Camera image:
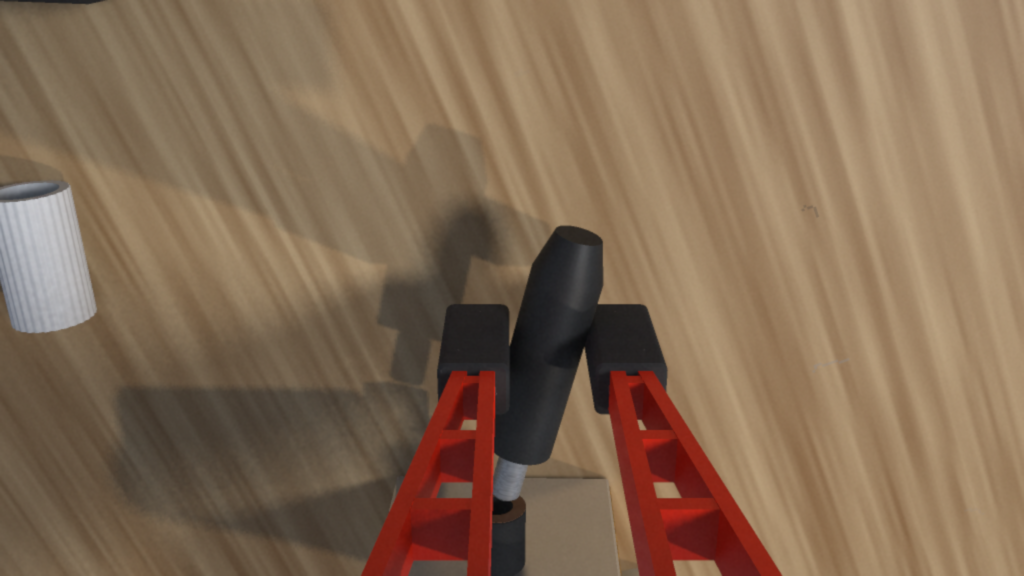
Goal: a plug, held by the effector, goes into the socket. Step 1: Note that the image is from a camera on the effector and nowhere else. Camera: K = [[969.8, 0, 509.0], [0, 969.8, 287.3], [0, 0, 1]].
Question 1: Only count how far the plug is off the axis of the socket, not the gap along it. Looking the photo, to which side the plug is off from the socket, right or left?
Right

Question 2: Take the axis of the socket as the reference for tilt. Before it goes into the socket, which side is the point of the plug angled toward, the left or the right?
It's angled toward the left.

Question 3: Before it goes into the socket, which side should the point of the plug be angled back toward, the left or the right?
It should be angled back toward the right.

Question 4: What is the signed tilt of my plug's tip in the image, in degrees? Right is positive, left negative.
-14°

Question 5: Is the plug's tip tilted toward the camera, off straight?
No.

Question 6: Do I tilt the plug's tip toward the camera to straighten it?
Yes.

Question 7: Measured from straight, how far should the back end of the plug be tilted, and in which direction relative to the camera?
3°, away from the camera

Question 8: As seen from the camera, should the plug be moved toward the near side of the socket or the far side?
near

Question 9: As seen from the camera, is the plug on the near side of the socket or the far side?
far

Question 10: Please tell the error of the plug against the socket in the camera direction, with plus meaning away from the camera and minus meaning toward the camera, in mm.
+1.1 mm
